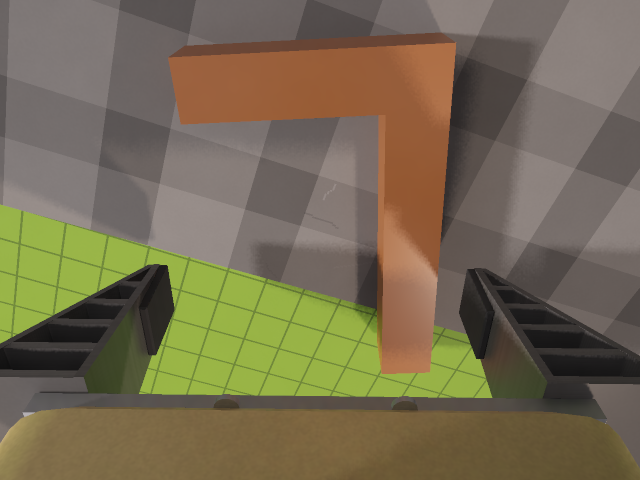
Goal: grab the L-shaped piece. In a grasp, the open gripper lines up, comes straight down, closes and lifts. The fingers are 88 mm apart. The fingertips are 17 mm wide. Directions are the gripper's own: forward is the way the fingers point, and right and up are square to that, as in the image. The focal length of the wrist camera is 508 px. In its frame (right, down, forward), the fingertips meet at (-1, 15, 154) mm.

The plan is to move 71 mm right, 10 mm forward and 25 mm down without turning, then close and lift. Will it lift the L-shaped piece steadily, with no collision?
No.
